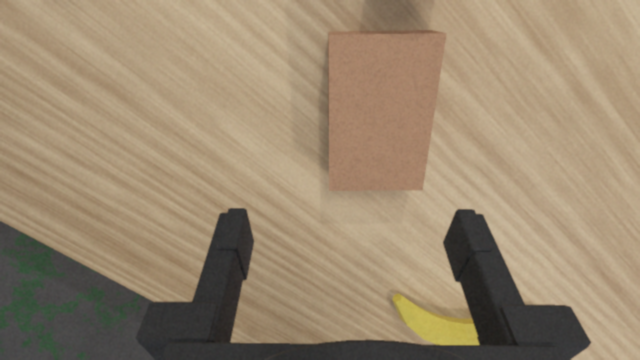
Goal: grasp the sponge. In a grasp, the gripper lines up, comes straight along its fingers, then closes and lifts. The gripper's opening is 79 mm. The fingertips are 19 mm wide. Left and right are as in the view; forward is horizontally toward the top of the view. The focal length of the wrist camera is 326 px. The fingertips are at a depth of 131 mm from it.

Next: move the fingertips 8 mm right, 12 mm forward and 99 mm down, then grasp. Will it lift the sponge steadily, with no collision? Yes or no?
No

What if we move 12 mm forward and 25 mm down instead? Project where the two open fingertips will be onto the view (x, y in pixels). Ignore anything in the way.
(259, 170) and (435, 171)

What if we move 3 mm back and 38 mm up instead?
(227, 307) and (488, 310)
